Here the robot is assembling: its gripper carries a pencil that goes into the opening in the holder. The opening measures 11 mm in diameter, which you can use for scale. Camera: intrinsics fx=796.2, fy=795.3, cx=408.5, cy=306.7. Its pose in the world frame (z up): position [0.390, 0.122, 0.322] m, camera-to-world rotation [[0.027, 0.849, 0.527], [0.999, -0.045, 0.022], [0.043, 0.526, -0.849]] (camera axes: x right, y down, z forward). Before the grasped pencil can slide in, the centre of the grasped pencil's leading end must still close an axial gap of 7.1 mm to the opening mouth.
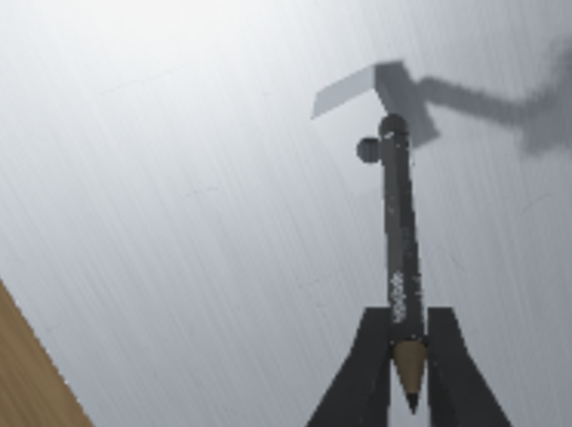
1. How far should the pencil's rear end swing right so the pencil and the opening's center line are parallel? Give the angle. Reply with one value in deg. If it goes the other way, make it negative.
0

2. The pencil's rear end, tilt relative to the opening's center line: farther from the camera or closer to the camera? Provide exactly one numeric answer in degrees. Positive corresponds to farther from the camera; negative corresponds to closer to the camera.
8

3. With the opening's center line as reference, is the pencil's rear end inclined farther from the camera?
yes

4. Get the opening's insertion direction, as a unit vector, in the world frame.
[0.00, 0.00, -1.00]

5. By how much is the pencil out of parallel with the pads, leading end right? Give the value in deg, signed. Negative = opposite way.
-3

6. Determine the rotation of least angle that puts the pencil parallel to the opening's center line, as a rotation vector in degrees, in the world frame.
[0, -8, 0]

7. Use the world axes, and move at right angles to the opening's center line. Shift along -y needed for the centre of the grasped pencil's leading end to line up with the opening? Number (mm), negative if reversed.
9

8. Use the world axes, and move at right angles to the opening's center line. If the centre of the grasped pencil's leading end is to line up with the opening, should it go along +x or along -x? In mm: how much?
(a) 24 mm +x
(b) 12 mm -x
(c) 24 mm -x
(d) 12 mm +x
d

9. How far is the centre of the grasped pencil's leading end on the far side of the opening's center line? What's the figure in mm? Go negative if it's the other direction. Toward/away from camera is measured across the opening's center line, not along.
-12
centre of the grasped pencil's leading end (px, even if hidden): (393, 126)
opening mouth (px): (370, 150)
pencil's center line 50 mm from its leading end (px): (398, 199)
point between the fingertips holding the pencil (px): (409, 344)
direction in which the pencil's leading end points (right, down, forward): [-0.05, -0.64, 0.77]
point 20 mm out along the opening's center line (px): (370, 170)
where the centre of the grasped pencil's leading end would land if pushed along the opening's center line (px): (392, 119)
